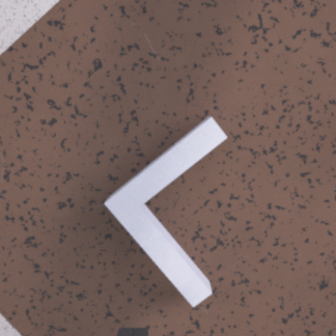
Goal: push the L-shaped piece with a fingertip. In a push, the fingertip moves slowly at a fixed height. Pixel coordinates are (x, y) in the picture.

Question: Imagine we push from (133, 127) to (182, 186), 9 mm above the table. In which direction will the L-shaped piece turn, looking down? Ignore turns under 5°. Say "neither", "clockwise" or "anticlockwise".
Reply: clockwise
